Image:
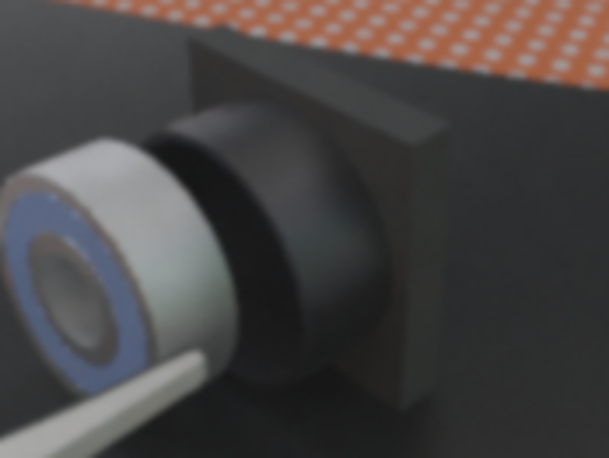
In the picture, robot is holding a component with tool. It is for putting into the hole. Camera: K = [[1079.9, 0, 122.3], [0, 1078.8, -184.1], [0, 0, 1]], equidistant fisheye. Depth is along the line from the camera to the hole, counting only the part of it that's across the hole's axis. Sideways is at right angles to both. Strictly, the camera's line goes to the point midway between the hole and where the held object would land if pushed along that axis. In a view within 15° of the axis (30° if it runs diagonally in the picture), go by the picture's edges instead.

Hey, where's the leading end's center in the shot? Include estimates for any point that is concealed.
(143, 265)

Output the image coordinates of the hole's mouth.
(212, 265)

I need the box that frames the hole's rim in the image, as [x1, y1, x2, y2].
[134, 140, 302, 383]

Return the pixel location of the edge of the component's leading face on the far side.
(88, 292)

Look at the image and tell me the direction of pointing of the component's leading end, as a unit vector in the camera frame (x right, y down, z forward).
[0.78, -0.16, 0.60]

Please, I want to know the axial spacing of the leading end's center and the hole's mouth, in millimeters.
7.6 mm

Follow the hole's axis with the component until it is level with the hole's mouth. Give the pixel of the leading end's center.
(183, 246)

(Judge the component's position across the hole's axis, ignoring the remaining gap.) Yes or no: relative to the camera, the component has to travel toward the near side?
Yes

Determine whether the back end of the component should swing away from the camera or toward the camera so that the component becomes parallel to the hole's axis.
Away
